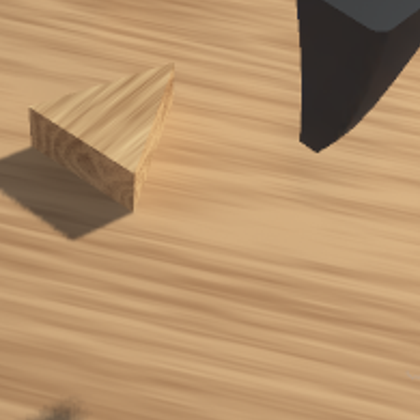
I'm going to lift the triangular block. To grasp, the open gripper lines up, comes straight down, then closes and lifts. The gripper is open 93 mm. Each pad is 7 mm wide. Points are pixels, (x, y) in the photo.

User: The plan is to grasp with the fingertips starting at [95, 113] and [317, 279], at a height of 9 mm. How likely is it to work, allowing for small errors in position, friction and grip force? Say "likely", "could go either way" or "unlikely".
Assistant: unlikely
